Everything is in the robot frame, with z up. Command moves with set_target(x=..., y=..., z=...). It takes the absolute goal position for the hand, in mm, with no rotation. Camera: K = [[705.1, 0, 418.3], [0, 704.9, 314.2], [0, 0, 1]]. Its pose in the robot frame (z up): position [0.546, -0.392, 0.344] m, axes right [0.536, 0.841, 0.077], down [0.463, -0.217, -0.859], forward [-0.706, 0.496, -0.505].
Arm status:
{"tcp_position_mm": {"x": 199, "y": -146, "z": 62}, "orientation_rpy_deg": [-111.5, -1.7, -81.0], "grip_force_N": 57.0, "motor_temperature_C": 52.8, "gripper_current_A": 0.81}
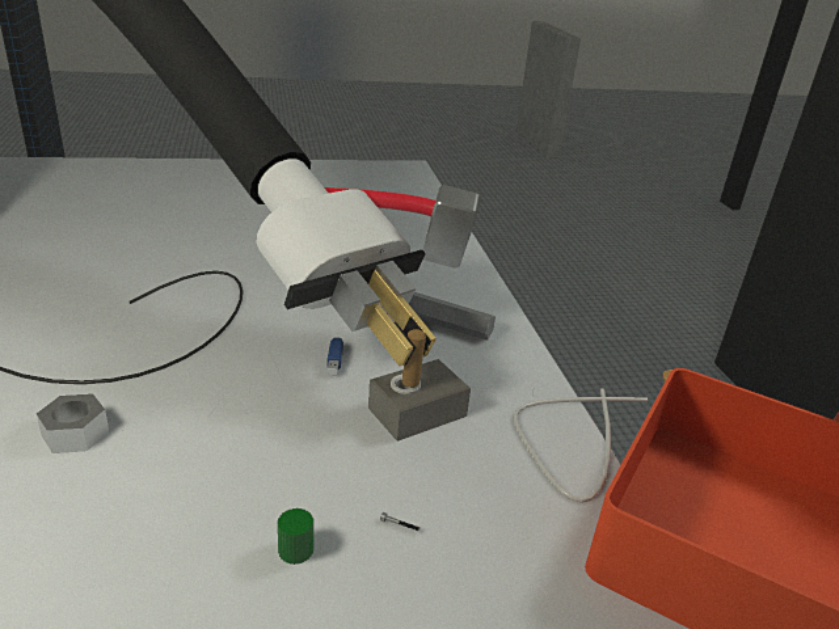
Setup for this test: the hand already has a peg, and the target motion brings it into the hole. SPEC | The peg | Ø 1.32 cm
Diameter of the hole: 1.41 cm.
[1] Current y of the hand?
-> -146 mm
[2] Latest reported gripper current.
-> 0.81 A
